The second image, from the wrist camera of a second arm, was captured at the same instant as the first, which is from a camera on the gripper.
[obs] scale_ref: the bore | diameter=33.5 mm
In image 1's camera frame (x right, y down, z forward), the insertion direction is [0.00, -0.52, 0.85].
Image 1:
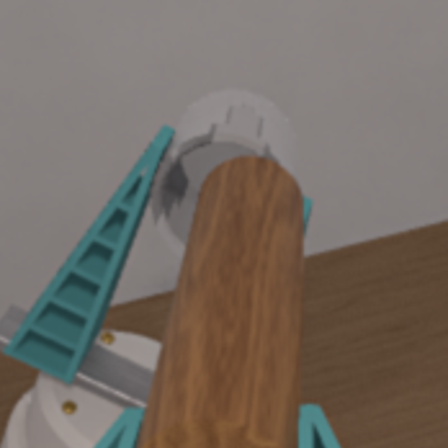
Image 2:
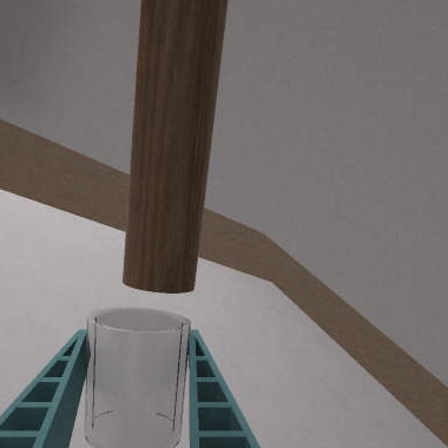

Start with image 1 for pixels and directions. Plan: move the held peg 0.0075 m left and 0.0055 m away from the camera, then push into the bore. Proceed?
Yes. It's already straight, so go ahead.
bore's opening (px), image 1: (222, 205)
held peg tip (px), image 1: (250, 207)
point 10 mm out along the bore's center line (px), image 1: (219, 217)
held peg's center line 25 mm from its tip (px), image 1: (245, 245)
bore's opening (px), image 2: (139, 318)
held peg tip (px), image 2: (158, 284)
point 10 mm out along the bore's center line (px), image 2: (141, 293)
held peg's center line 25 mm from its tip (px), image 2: (164, 218)
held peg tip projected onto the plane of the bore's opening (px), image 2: (156, 315)
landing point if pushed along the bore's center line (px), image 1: (253, 192)

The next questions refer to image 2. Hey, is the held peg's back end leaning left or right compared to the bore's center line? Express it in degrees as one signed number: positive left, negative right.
-1
